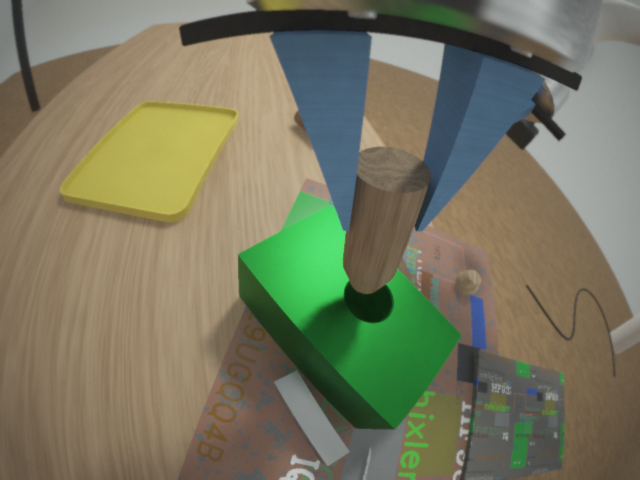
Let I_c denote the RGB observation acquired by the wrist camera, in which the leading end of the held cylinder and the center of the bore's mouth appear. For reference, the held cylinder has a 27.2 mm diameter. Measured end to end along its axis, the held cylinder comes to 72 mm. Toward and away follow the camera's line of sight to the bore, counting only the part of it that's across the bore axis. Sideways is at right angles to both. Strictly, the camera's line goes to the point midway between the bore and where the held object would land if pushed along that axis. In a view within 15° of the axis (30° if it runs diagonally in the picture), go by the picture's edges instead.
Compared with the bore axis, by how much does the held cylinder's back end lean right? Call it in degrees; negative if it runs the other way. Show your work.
Tip at [365, 280]
50 mm back along its center line: [382, 213]
If it were straight, that would be at [411, 219]
The difference has a component of 26.0 px left
At about 2.51 px/mm, that's 26.0 / 2.51 = 10.4 mm
Its back end leans asin(10.4 / 50) = 12° that way, so its tip points right
Final answer: -12
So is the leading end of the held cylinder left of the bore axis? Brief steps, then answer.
Tip at [365, 280], bore at [369, 297]
Gap along the axis ≈ 14.7 mm
Pushed straight in, it lands at [355, 292]
Its miss has a component of 13.8 px left
Scale that way ≈ 1.71 px/mm
Offset = 13.8 / 1.71 = 8.1 mm
Final answer: Yes
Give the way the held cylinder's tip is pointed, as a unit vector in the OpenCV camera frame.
[0.00, 0.64, 0.77]
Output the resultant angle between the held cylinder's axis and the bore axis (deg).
14°
